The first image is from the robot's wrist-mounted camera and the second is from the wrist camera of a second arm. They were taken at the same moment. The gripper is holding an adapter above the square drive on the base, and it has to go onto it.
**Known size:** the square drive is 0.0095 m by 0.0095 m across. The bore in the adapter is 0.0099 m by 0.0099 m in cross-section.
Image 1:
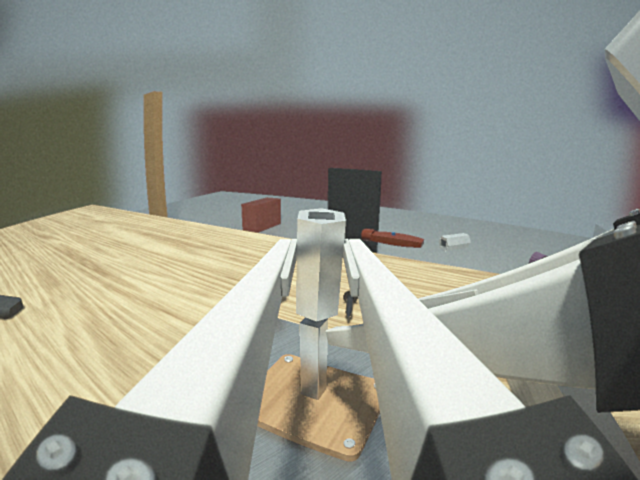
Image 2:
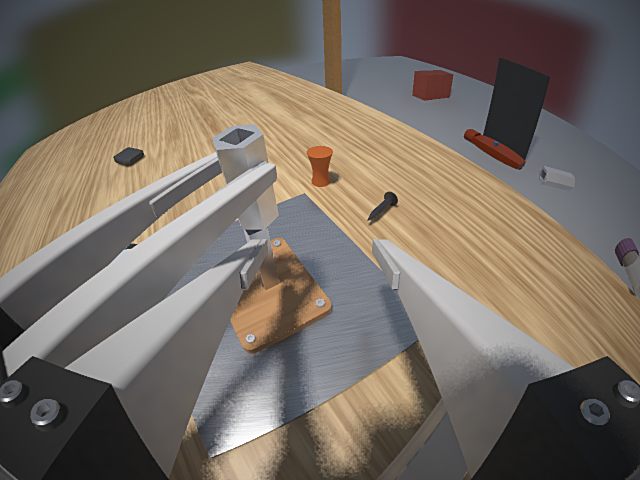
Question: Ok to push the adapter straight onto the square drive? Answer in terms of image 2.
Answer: No. Swing the adapter's back end 4 degrees away from the camera, pivoting on its bottom. Roll it 25 degrees clockwise, as seen from its back end. Move the adapter 0.25 cm left. Then guide it straight on.
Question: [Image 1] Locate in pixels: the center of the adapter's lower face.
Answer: (316, 308)
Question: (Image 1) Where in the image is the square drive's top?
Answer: (314, 320)
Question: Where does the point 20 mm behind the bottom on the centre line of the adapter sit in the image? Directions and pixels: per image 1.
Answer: (319, 266)
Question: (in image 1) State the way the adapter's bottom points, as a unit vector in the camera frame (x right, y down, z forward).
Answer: [-0.05, 0.93, 0.36]
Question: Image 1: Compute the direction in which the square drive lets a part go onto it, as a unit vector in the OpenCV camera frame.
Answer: [-0.01, 0.96, 0.30]
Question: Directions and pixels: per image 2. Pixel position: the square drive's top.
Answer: (254, 225)
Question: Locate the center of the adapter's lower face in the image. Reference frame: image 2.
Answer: (257, 215)
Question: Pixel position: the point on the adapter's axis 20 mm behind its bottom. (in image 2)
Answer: (248, 180)
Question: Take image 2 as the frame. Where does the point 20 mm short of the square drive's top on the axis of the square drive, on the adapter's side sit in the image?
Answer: (245, 190)
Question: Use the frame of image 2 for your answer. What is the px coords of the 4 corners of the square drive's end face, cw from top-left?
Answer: (241, 224), (259, 216), (267, 227), (248, 235)
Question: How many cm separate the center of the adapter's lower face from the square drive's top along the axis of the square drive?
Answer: 0.48 cm
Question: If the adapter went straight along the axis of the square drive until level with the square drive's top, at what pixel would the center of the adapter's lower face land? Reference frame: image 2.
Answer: (259, 223)
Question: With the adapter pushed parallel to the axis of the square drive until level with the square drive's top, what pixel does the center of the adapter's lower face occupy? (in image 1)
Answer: (316, 317)
